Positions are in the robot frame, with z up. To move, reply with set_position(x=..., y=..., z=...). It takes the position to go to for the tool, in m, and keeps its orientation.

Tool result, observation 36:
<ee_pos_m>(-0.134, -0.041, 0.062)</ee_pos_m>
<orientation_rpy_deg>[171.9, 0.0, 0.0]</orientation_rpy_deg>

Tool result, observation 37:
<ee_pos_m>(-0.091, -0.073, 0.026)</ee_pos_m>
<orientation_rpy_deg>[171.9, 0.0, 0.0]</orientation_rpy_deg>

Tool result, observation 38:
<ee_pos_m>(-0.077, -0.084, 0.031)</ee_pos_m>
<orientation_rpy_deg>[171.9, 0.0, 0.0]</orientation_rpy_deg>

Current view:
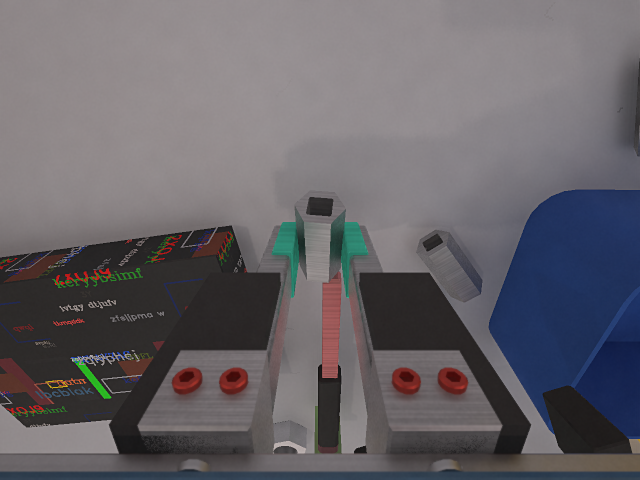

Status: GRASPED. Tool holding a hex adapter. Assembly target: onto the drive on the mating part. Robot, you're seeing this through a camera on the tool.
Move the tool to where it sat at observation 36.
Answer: set_position(x=-0.134, y=-0.041, z=0.062)
